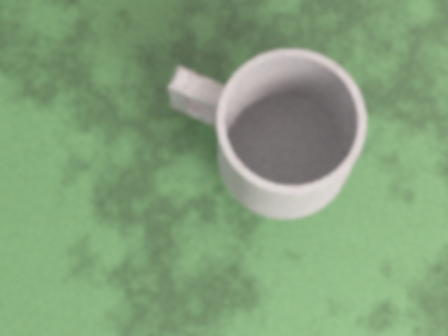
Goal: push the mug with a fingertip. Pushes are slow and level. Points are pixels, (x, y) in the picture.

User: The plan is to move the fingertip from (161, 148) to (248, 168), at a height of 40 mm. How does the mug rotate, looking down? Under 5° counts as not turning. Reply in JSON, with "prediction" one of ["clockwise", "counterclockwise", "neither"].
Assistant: {"prediction": "counterclockwise"}
